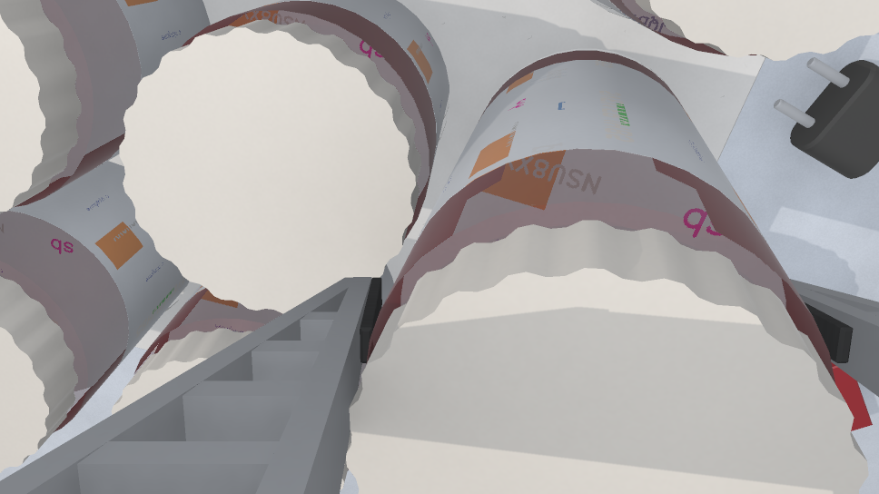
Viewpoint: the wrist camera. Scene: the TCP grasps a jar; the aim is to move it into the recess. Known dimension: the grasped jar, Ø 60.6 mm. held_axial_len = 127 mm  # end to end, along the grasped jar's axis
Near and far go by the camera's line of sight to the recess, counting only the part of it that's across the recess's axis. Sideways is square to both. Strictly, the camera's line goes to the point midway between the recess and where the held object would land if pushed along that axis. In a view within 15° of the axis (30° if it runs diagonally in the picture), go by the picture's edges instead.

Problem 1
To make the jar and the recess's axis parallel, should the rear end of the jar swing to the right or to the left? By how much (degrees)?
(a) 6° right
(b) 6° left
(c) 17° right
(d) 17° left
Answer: a
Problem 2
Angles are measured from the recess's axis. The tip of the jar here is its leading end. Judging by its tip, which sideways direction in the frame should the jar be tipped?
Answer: Left
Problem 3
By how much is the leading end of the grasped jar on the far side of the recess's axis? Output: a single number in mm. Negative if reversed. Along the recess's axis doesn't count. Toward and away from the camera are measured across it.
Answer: -2.1
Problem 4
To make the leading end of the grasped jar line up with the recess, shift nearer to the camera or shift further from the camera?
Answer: further
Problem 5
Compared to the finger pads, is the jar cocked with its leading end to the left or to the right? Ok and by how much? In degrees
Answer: right, 13°
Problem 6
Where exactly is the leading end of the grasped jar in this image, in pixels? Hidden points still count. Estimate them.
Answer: (578, 156)
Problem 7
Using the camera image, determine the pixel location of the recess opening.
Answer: (577, 155)
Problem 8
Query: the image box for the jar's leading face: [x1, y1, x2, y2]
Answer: [481, 57, 682, 244]
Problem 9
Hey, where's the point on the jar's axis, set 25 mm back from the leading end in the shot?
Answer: (578, 186)
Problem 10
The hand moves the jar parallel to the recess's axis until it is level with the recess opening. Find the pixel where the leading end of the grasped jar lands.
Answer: (575, 149)
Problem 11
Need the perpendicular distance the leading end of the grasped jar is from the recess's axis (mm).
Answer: 2.1 mm
